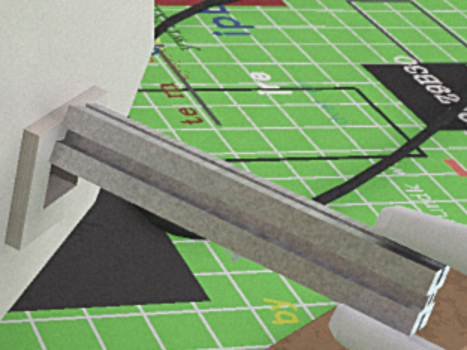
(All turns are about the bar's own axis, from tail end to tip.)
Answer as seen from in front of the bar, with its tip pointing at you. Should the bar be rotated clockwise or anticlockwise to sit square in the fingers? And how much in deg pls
10° anticlockwise
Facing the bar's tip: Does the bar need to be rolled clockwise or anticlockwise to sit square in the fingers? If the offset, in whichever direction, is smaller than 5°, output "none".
anticlockwise
